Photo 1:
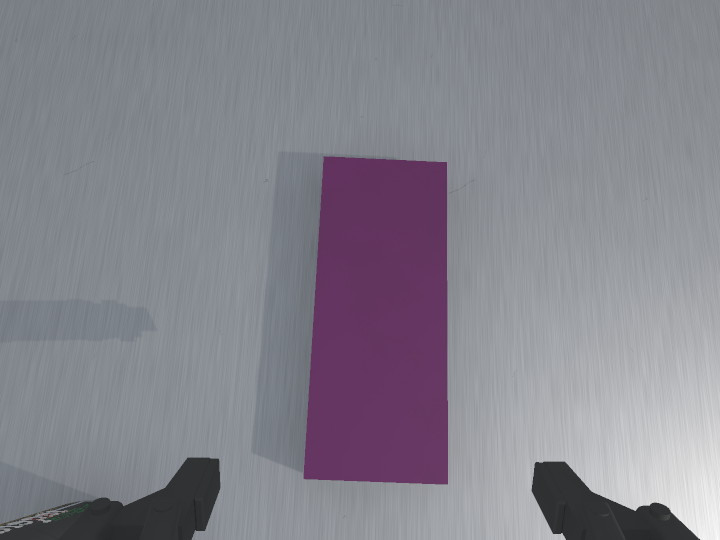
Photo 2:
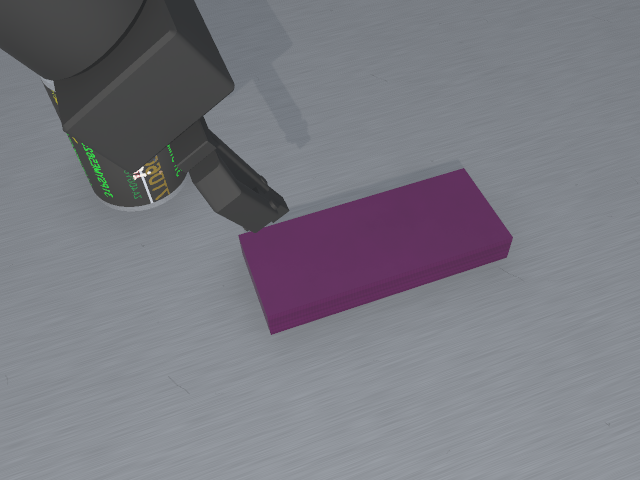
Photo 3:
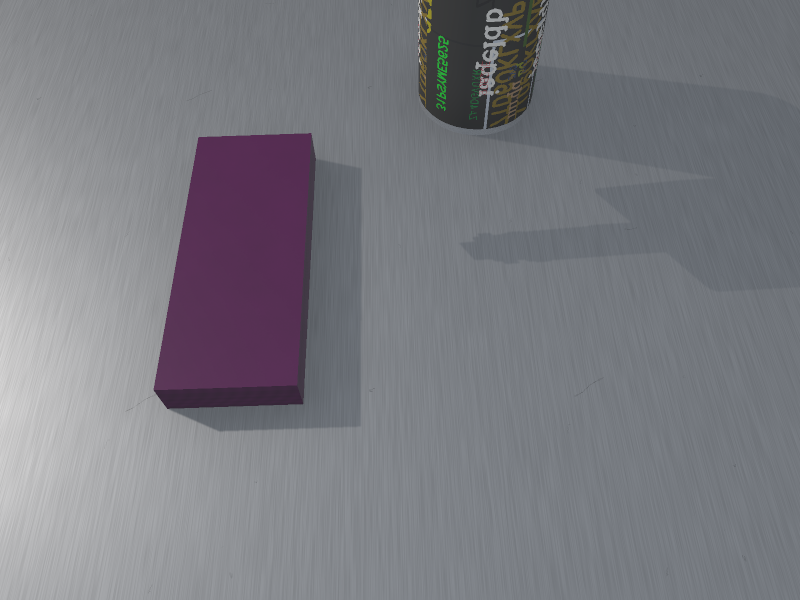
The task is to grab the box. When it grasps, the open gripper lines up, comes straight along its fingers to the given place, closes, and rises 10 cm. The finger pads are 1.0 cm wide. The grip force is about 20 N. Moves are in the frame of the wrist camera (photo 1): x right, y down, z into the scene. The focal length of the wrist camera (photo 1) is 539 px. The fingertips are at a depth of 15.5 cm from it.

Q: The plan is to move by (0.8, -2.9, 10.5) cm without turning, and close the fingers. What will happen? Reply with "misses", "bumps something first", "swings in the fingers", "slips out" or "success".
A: misses
